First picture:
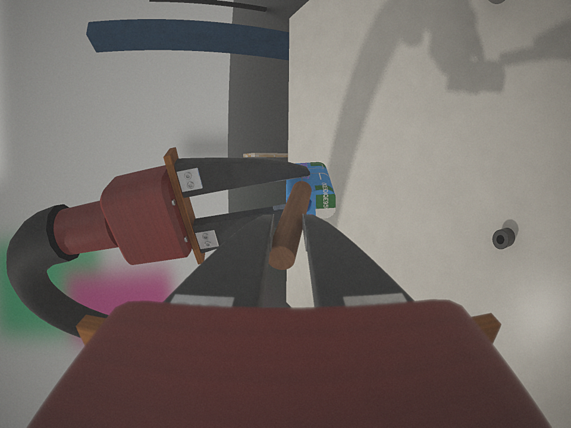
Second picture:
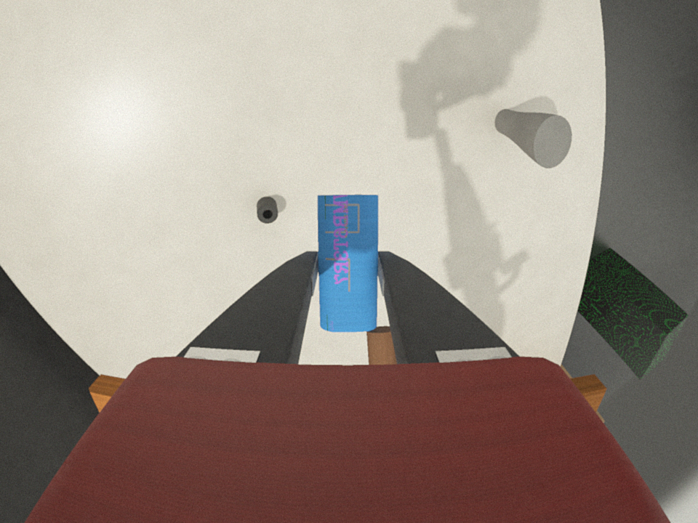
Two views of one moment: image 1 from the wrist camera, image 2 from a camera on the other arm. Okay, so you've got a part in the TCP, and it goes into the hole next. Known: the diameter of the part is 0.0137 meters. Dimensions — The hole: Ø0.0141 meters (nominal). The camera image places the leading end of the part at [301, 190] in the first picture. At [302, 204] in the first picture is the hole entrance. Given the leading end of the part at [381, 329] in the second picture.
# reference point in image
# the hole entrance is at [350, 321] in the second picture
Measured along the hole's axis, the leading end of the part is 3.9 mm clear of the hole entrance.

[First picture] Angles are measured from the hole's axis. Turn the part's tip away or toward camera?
toward
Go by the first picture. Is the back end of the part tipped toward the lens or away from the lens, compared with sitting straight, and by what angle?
Toward the lens, 4°
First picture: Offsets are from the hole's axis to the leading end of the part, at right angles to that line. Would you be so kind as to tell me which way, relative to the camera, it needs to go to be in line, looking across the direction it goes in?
Away from the camera
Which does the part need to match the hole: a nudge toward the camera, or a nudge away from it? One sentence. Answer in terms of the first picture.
It needs a nudge away from the camera.
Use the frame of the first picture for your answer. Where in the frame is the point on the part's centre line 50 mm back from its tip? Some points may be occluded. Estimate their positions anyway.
[290, 225]
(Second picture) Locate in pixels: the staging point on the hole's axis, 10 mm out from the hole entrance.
[350, 342]
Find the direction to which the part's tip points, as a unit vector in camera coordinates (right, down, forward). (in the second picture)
[-0.07, -1.00, -0.03]
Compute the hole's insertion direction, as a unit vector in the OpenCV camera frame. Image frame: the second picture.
[0.00, -0.98, -0.19]
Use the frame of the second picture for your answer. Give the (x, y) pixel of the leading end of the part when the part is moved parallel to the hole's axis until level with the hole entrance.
[381, 321]
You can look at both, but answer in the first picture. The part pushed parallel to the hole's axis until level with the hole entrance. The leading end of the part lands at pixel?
[301, 187]
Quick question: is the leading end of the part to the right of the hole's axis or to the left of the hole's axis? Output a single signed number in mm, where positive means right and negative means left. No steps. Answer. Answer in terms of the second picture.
13.9
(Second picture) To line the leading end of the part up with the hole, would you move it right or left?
left
